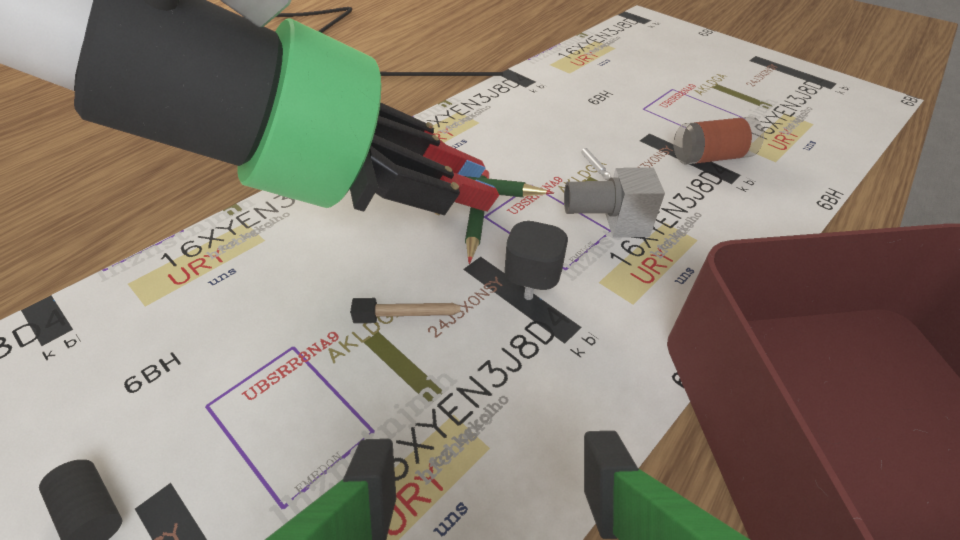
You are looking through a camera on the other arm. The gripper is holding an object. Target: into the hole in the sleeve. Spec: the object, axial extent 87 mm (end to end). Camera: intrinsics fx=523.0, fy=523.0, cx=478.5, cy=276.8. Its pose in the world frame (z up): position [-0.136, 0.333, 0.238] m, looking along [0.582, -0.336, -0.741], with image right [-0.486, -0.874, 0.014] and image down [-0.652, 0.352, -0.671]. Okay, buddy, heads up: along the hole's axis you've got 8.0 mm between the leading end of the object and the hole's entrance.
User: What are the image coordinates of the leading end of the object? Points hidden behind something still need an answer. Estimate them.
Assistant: [554, 192]

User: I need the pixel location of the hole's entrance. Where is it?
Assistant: [566, 197]

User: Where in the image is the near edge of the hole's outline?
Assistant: [569, 197]

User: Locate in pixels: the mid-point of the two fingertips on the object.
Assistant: [484, 185]

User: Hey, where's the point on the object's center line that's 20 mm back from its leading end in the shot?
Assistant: [521, 189]

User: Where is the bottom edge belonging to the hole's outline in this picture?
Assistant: [566, 210]

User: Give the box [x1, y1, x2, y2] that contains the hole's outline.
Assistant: [564, 184, 569, 210]

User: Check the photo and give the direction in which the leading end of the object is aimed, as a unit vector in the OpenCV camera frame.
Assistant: [0.96, 0.14, -0.25]

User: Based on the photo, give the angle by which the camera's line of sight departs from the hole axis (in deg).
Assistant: 78.3

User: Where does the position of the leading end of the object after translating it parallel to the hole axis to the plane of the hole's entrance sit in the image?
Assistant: [567, 192]

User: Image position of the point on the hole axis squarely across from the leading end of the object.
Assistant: [553, 197]

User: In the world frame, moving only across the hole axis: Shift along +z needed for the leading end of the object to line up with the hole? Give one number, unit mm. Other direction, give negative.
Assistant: -2.8

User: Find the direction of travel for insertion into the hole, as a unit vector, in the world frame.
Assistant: [-0.45, -0.89, 0.00]

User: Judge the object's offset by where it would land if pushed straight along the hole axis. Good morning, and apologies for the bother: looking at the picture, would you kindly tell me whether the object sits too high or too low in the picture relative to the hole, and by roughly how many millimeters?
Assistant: Too high, by 3.0 mm

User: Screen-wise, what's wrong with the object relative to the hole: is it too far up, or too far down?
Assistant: It's too far up on the screen.

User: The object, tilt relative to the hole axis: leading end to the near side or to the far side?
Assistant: Near side

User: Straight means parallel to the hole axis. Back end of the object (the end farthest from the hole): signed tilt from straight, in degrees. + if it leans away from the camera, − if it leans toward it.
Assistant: 18.0°

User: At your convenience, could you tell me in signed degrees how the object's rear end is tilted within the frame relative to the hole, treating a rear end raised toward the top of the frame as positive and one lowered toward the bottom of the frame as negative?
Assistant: +6.7°

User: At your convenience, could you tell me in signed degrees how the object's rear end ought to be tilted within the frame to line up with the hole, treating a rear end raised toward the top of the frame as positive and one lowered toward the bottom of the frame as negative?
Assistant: -6.7°

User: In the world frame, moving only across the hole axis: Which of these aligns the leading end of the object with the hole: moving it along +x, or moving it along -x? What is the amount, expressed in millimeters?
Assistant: 1.2 mm -x

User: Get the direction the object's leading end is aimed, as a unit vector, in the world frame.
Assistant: [-0.70, -0.70, 0.10]

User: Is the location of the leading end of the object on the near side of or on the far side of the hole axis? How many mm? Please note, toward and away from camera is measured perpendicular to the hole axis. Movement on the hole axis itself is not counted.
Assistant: Hard to tell from this view: probably between 8.0 mm to the near side and 5.0 mm to the far side. A closer look or another angle would help.

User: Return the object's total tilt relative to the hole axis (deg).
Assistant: 19.2
